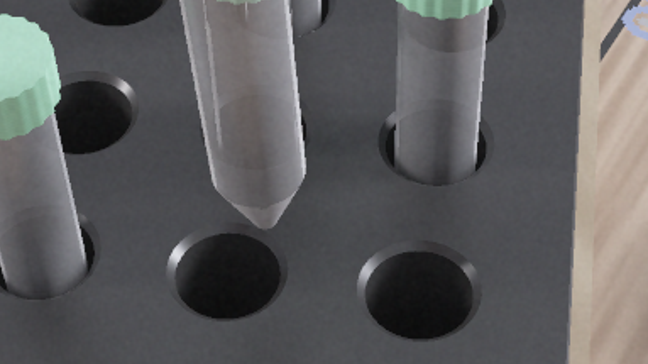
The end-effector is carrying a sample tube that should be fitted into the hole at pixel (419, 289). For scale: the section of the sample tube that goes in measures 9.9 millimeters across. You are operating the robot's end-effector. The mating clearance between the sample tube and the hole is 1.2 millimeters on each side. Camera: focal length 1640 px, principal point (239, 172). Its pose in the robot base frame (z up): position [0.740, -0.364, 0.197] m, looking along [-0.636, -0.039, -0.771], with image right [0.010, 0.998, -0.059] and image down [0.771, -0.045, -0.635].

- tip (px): (265, 219)
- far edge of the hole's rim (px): (416, 246)
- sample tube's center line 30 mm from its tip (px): (238, 30)
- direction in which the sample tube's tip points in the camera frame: [0.10, 0.61, 0.78]
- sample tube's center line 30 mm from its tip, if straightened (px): (250, 23)
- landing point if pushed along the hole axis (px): (270, 283)
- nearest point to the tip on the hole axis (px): (421, 225)

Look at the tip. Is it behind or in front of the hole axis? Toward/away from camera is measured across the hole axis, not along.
behind

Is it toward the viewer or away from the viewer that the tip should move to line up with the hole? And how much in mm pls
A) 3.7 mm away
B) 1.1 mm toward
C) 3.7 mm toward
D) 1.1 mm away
B

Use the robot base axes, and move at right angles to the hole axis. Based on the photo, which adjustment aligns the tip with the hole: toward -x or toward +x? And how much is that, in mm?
+x, 1.7 mm

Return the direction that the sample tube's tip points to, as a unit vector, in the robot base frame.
[-0.02, 0.04, -1.00]

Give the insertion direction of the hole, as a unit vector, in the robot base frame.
[0.00, 0.00, -1.00]

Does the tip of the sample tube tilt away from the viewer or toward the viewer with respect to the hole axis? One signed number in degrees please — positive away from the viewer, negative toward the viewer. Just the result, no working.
+1

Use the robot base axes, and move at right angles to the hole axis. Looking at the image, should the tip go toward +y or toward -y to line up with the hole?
+y

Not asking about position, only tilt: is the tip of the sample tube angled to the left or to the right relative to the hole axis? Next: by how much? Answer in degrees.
right, 2 deg

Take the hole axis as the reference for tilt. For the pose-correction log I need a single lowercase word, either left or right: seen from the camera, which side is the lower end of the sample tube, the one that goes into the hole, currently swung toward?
right
